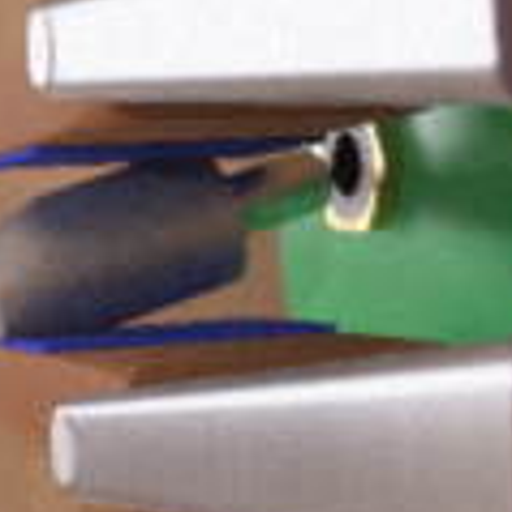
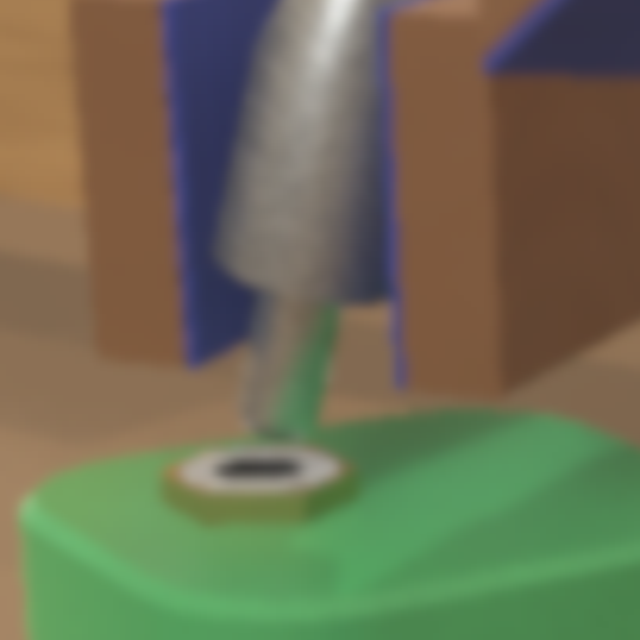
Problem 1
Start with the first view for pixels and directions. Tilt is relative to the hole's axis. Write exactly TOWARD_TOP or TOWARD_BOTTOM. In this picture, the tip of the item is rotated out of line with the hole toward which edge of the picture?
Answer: TOWARD_TOP

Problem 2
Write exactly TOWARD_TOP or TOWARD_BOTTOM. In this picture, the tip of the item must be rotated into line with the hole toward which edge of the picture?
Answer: TOWARD_BOTTOM

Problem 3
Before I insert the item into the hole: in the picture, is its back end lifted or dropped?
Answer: Dropped

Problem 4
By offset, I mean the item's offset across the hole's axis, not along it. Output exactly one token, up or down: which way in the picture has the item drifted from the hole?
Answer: down

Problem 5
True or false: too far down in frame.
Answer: True

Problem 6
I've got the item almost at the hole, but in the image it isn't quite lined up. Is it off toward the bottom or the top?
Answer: bottom
